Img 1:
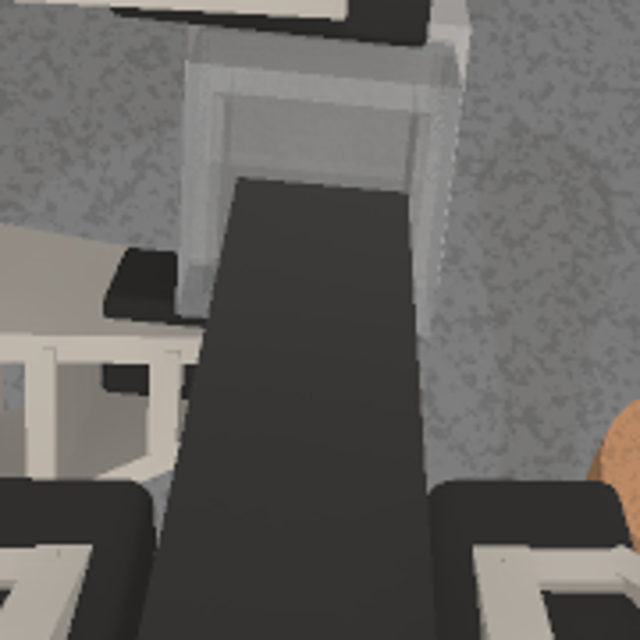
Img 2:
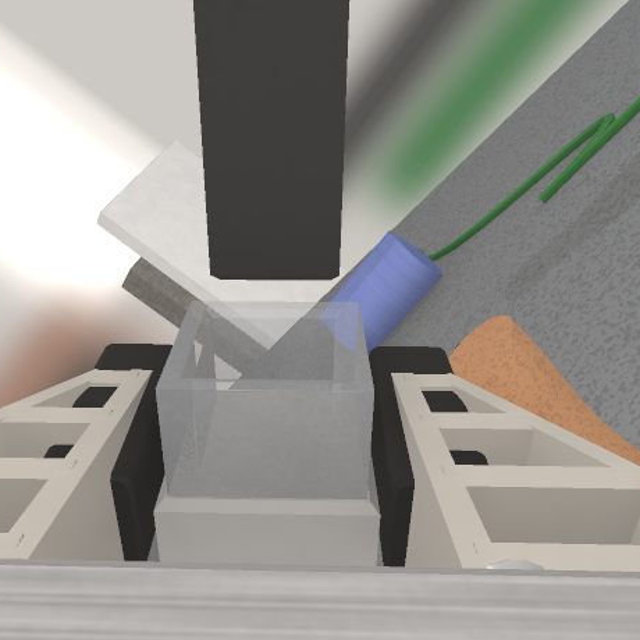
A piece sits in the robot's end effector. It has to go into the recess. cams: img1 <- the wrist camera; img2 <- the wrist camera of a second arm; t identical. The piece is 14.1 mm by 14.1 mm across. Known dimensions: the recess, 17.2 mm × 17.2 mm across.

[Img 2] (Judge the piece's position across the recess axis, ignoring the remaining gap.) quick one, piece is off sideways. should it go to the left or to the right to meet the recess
to the left
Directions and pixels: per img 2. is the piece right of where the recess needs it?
yes
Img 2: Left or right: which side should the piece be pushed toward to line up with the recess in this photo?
left
